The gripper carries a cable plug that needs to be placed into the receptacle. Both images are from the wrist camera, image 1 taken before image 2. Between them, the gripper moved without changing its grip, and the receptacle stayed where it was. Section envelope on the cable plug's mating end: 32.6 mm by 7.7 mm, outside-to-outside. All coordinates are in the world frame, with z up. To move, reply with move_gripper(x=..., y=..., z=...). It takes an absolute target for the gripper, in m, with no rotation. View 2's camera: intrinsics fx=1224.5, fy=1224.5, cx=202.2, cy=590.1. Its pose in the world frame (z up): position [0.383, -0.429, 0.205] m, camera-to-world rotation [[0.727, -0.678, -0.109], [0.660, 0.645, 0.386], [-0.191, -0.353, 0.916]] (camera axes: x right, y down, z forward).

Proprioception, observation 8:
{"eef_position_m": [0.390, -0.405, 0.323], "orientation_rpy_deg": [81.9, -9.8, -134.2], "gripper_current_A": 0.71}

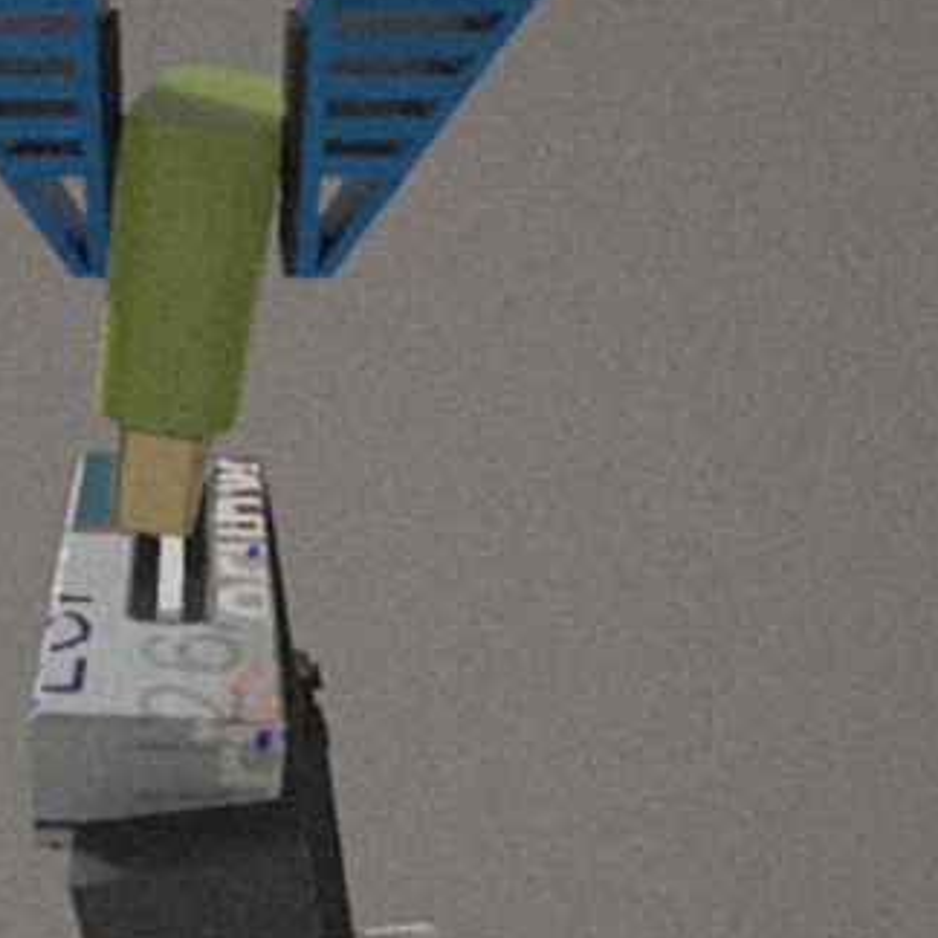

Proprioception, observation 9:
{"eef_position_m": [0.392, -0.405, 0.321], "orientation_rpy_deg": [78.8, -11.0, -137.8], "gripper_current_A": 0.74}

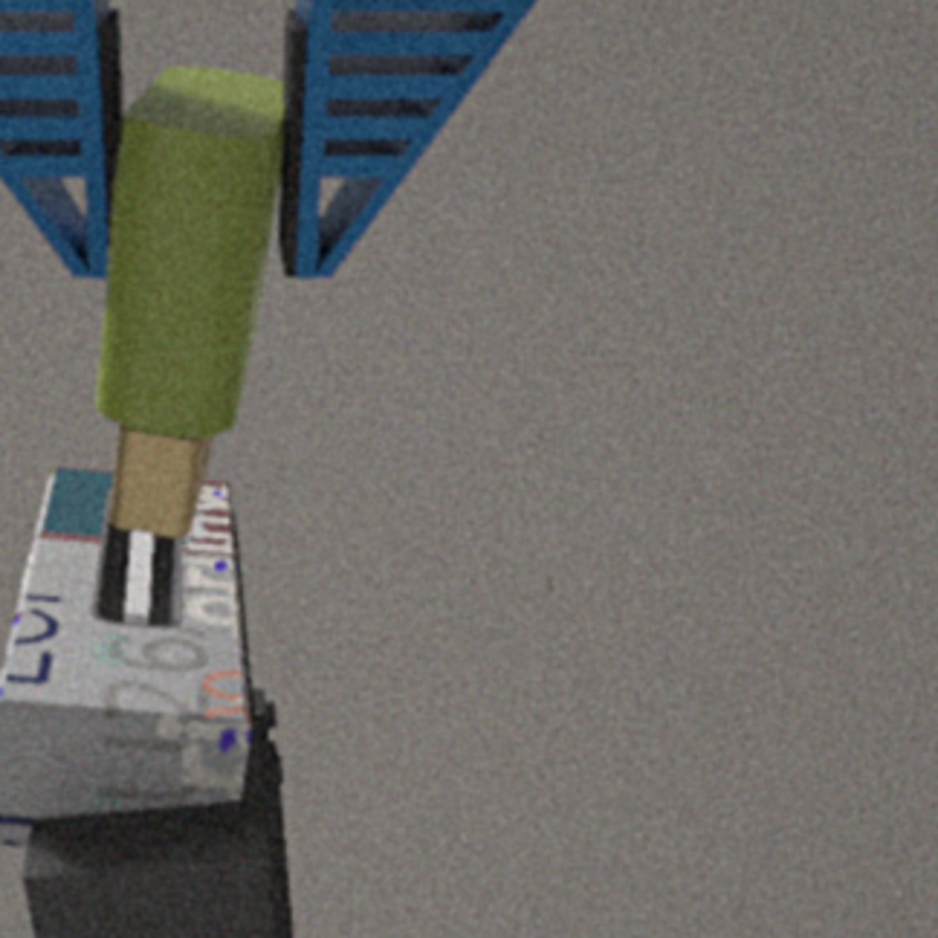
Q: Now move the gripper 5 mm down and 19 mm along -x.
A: move_gripper(x=0.373, y=-0.405, z=0.316)
